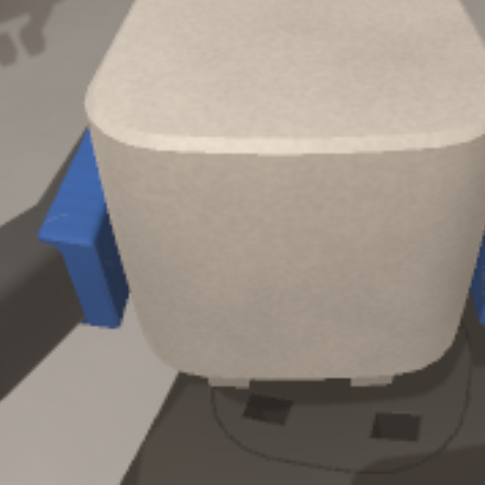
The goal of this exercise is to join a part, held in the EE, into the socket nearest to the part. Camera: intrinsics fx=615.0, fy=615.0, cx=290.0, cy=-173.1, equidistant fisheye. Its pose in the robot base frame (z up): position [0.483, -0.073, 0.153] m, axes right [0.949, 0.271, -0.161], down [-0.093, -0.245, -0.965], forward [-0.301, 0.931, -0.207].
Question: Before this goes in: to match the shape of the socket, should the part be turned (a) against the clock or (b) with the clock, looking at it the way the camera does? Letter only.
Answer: b
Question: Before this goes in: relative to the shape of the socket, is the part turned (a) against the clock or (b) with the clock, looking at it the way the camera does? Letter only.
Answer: a
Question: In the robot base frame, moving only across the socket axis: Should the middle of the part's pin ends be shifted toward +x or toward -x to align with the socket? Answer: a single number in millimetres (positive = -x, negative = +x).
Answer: -7
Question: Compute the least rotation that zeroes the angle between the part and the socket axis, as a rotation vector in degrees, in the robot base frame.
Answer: [4, -8, 0]
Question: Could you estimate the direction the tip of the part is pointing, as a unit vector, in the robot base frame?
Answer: [-0.13, -0.08, -0.99]
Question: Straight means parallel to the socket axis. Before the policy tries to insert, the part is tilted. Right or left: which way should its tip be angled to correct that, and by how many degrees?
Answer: Right, 9 degrees
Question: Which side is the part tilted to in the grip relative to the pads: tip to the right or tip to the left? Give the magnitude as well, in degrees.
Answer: 0 degrees
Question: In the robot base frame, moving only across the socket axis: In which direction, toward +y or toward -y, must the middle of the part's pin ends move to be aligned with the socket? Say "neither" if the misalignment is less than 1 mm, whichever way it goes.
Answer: -y
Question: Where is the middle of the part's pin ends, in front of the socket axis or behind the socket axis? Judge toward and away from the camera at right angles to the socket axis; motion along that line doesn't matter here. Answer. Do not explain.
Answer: Behind
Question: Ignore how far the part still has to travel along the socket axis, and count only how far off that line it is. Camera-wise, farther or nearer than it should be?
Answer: Farther
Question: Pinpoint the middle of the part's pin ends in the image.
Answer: (300, 335)
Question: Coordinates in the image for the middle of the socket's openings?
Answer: (342, 374)
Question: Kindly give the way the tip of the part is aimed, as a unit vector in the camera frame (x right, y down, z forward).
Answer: [0.01, 0.98, 0.17]
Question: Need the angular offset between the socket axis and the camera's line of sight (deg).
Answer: 27
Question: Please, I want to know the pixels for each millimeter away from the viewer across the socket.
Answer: 4.5
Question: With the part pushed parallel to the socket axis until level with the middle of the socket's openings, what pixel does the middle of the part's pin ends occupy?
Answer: (308, 359)
